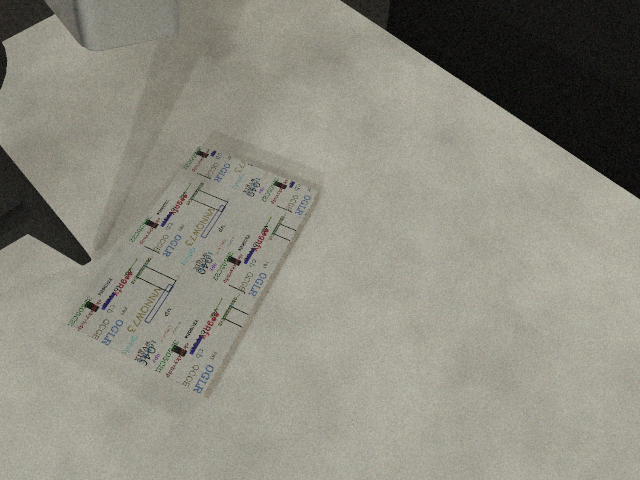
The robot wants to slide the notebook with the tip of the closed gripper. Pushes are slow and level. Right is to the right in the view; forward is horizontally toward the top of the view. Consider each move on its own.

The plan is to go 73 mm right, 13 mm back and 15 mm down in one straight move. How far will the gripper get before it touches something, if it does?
About 16 mm

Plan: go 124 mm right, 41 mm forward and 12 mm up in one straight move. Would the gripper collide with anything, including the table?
Yes.

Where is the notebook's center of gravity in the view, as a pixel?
(203, 257)

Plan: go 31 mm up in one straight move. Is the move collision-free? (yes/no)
yes

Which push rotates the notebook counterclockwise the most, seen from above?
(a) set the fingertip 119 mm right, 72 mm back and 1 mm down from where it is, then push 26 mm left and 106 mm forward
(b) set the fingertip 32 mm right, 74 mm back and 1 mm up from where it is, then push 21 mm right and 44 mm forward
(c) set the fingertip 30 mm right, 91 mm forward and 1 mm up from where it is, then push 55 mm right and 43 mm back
(a)

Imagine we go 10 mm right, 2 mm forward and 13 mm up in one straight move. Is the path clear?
Yes.

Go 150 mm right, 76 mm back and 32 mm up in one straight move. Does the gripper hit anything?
Yes.

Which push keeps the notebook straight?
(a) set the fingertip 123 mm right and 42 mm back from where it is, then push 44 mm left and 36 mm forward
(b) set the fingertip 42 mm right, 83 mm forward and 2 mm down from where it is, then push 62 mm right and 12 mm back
(a)

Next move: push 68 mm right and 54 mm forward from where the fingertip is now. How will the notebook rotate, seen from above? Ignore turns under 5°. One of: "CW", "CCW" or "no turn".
CW

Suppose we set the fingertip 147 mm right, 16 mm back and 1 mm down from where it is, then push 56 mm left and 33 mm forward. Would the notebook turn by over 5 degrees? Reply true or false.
true

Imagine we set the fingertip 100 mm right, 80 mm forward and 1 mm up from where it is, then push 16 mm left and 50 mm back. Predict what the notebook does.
It slides along with almost no turn.

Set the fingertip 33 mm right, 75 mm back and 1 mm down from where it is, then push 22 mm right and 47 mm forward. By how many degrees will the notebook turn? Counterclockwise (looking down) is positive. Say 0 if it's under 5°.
0

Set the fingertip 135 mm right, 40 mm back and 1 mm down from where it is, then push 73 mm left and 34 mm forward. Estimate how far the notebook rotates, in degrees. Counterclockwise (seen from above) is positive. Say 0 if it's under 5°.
-17
